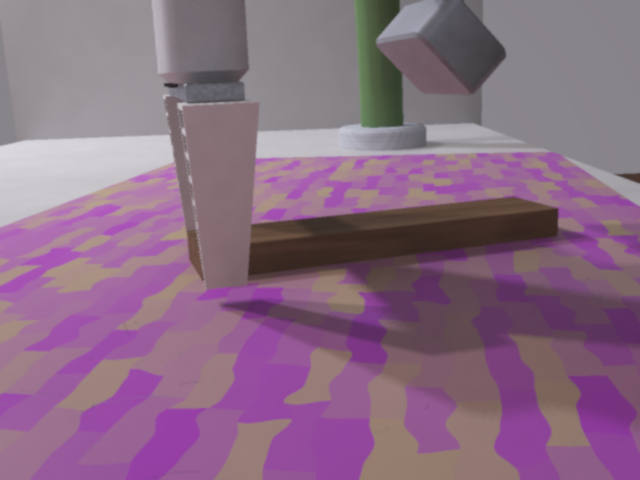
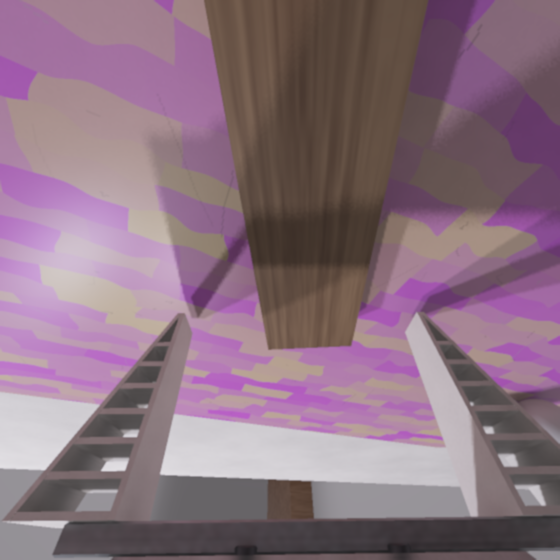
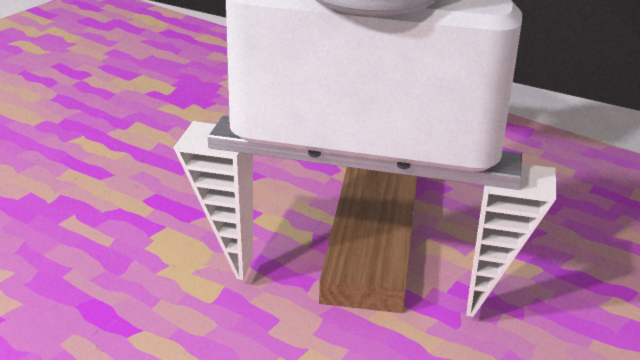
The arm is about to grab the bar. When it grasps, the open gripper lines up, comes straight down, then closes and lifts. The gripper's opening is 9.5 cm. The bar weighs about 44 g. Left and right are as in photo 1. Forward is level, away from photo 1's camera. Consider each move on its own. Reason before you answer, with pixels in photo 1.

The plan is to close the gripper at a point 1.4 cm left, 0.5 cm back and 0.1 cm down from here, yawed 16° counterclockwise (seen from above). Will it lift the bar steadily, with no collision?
Open fingertips: (141, 240) and (218, 289)
Their height above the table: 0.4 cm
Way in: clear.
The fingers overlap it by 0.9 cm from their tips.
They only catch its edge, so the first finger pushes it aside.
Answer: No.

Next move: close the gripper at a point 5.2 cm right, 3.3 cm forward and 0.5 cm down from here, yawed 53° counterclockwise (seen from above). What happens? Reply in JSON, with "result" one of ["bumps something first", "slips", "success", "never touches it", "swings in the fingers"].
Open fingertips: (246, 237) and (438, 249)
Their height above the table: 0.0 cm
Way in: a finger hits the bar at (443, 222).
Answer: {"result": "bumps something first"}

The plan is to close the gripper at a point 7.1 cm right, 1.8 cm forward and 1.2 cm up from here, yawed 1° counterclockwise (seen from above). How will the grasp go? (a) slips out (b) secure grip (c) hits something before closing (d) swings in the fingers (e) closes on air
Open fingertips: (346, 193) and (423, 232)
Their height above the table: 1.7 cm
Way in: clear.
Between the pads: nothing. They close 0.4 cm short of it.
Answer: e

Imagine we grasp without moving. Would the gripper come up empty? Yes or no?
Open fingertips: (201, 230) and (225, 285)
Their height above the table: 0.5 cm
Way in: clear.
The fingers overlap it by 0.8 cm from their tips.
Width at the pads: 3.5 cm
Once gripped, the pads press on it head-on.
Weight: about 44 g
Center of mass: (377, 233), 7.4 cm horizontally from the middle of where it's gripped
The pads can hold that.
Answer: No

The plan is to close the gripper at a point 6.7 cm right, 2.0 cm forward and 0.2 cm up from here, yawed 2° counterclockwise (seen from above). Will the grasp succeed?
Open fingertips: (336, 213) and (414, 257)
Their height above the table: 0.7 cm
Way in: clear.
The fingers overlap it by 0.6 cm from their tips.
Width at the pads: 3.5 cm
Once gripped, the pads press on it head-on.
Weight: about 44 g
Center of mass: (377, 233), 0.3 cm horizontally from the middle of where it's gripped
The pads can hold that.
Answer: Yes
